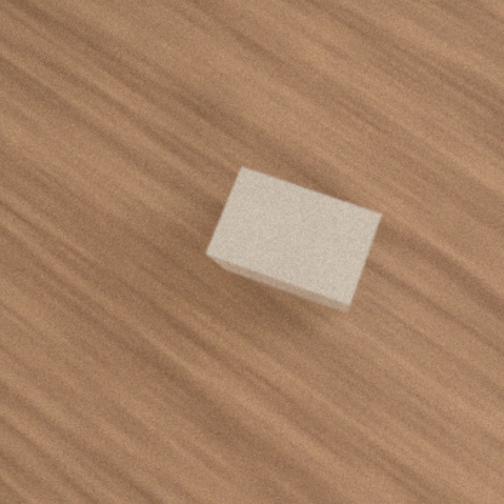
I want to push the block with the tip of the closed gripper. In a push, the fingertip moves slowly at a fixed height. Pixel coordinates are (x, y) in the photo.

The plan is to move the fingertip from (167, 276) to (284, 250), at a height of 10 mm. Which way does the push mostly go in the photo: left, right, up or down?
right

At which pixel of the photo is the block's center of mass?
(297, 244)

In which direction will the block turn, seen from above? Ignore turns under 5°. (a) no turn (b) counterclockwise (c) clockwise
a
